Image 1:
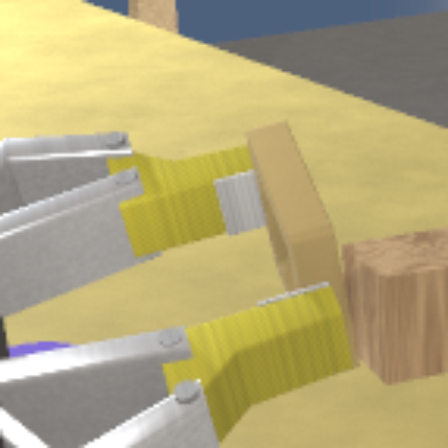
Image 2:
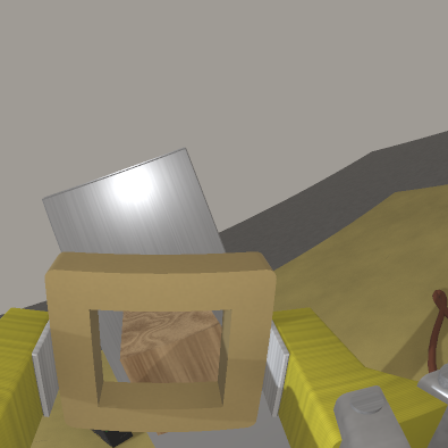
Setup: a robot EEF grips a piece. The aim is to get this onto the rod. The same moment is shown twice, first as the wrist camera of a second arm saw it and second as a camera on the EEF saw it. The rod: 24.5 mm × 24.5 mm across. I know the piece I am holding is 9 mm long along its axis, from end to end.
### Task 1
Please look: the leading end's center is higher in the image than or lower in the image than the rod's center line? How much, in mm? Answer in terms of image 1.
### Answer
16.5 mm higher

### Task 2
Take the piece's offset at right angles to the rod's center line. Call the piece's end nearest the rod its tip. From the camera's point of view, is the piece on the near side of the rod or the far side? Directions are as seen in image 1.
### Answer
The near side.

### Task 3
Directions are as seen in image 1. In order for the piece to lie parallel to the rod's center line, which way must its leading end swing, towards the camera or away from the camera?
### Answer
Away

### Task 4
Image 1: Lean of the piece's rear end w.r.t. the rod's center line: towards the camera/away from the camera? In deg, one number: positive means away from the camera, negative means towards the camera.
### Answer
11

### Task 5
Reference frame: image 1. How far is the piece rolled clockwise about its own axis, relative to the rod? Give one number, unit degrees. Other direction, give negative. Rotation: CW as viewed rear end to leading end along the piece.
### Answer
20

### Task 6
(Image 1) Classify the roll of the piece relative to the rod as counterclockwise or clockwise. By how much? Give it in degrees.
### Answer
20° clockwise

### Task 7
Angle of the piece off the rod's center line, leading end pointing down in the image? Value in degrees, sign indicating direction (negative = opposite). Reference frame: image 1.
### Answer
-7

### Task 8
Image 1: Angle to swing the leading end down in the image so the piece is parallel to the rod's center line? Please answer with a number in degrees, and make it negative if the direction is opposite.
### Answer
7
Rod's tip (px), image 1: [363, 313]
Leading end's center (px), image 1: [322, 243]
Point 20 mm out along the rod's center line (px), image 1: [275, 329]
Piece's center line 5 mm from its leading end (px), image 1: [299, 249]
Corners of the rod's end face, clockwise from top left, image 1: [341, 244], [381, 278], [386, 385], [346, 345]
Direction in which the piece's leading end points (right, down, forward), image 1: [0.94, -0.28, 0.21]
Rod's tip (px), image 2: [188, 384]
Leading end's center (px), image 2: [160, 339]
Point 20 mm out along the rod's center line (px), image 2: [202, 429]
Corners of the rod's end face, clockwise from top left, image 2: [119, 360], [220, 323], [251, 400], [157, 435]
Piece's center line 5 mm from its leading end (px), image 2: [160, 353]
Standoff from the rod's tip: 8.1 mm
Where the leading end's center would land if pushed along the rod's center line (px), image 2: [158, 326]
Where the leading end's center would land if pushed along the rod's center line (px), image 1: [358, 237]

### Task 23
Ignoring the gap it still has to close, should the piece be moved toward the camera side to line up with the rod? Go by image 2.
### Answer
No

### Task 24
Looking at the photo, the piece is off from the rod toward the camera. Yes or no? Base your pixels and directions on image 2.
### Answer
Yes
